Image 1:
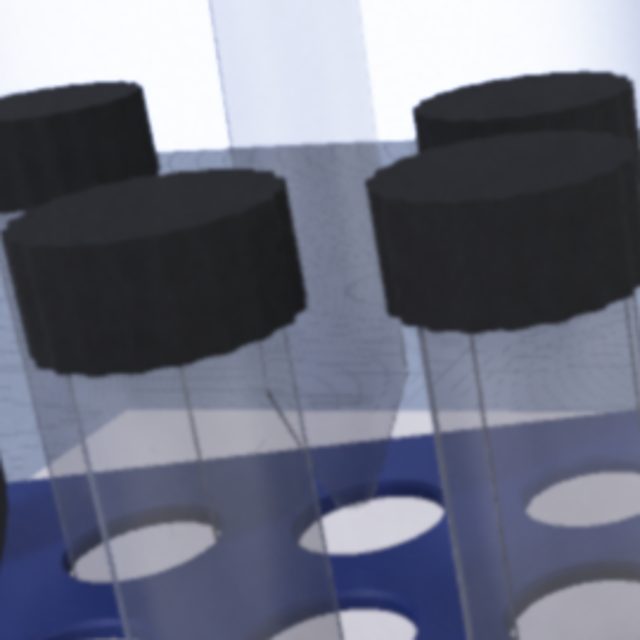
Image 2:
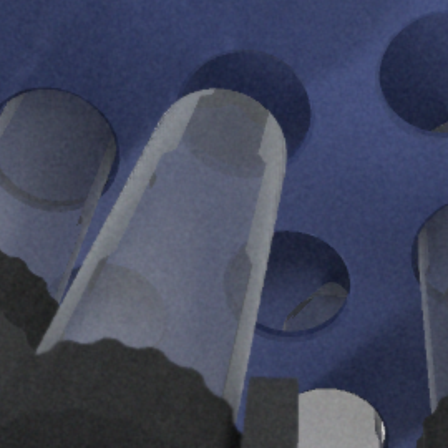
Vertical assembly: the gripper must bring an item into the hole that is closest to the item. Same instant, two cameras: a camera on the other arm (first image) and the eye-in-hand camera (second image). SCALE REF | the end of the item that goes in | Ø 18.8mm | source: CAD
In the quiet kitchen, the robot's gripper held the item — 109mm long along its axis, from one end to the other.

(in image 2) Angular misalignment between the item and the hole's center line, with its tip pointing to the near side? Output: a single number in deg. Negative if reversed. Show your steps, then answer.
If it were straight, the item would be seen about 24° from end-on
It's seen about 18° from end-on
Its back end leans 24 - 18 = 6° to the near side, so its tip points to the far side
So: -6

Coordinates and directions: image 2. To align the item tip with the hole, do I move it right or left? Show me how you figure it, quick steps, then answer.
Tip at (231, 119), hole at (245, 115)
Gap along the axis ≈ 1.9 mm
Pushed straight in, it lands at (232, 114)
Its miss has a component of 12.6 px left
Scale that way ≈ 6.67 px/mm
Offset = 12.6 / 6.67 = 1.9 mm
So: right

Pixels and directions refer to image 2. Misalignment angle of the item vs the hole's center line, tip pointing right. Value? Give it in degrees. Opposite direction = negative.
2
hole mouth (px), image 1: (370, 514)
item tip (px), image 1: (354, 502)
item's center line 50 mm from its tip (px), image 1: (303, 133)
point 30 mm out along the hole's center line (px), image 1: (332, 305)
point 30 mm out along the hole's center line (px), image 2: (228, 206)
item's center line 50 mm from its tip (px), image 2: (187, 244)
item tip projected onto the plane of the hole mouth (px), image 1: (357, 515)
